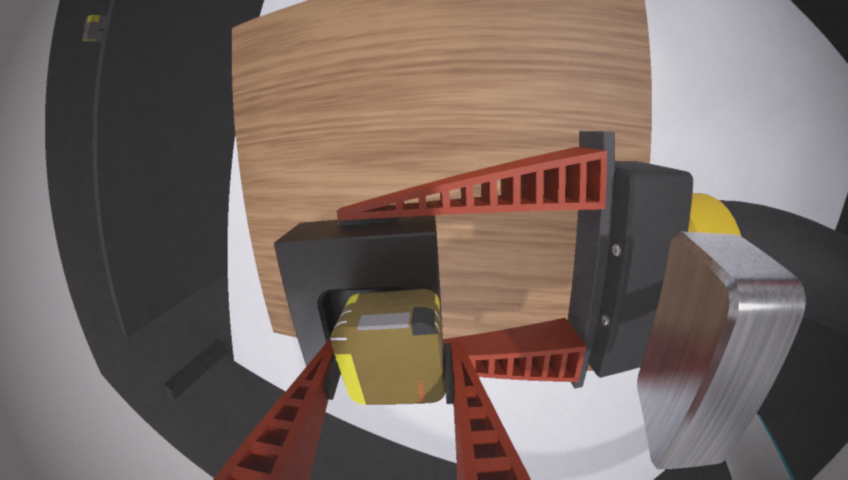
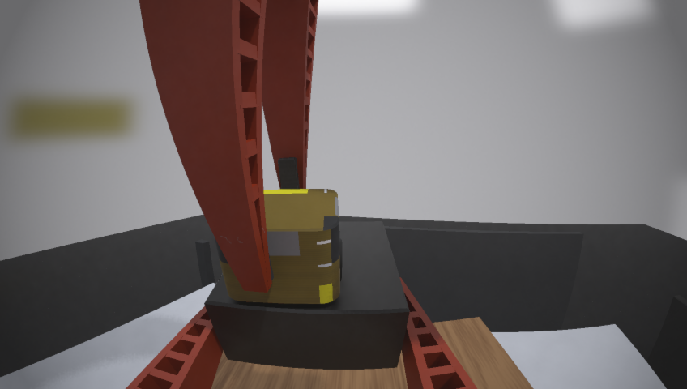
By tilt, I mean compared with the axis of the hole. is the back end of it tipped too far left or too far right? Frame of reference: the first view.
left

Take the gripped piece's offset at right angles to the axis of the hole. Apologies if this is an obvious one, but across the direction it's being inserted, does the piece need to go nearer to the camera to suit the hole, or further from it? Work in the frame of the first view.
further

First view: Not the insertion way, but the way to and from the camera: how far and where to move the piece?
4.5 mm farther from the camera

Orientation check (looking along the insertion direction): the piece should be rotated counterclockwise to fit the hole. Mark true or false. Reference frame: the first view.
False

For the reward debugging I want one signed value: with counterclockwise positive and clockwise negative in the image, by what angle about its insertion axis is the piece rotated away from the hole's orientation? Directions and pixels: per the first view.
2°

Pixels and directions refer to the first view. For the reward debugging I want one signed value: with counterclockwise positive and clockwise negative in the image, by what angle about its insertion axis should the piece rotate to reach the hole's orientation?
-2°

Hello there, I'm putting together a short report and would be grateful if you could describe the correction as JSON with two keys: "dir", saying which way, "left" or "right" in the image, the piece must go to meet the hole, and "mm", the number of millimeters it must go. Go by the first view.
{"dir": "left", "mm": 10.5}

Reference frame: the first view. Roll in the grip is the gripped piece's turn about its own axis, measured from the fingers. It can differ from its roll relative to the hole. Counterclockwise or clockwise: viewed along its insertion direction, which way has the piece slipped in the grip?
It has slipped counterclockwise in the grip.

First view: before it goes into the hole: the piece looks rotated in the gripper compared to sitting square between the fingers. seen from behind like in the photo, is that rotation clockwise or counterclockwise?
counterclockwise
